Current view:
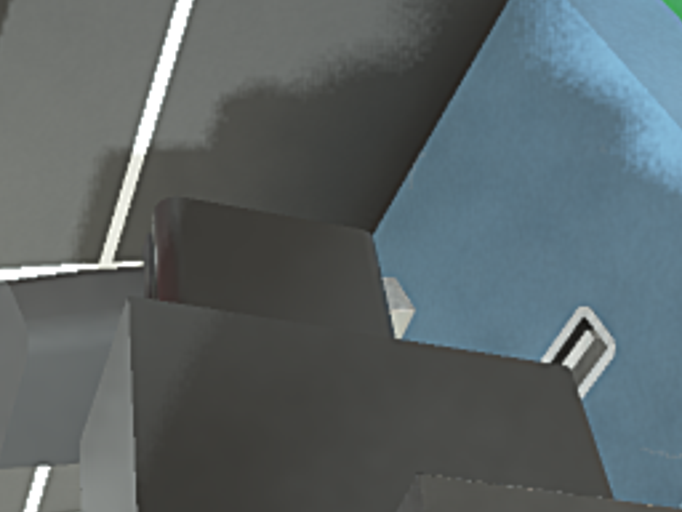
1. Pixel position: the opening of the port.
[566, 372]
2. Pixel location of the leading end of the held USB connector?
[383, 338]
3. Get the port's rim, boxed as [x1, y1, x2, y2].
[526, 314, 608, 428]
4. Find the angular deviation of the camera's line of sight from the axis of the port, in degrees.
45°
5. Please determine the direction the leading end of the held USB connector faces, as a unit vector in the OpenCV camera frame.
[0.86, -0.08, 0.50]
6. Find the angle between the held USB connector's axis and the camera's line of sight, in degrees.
57°
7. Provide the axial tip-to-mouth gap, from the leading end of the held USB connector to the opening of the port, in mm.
26 mm
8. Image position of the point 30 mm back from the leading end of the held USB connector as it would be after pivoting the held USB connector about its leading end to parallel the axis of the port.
[95, 339]
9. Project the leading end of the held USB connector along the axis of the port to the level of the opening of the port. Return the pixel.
[583, 337]
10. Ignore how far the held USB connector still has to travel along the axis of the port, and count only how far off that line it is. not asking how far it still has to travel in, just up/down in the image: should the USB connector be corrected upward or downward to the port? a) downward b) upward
a
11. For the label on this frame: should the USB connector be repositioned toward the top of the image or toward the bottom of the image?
Bottom
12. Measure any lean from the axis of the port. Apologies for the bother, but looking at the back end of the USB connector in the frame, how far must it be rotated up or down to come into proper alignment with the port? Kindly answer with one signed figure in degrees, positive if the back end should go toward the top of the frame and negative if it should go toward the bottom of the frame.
+5°
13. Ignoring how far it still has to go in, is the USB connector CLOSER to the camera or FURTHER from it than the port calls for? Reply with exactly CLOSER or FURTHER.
CLOSER
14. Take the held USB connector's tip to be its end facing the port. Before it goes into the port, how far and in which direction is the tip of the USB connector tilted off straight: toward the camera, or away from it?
4° toward the camera
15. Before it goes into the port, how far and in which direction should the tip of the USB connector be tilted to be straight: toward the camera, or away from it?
4° away from the camera
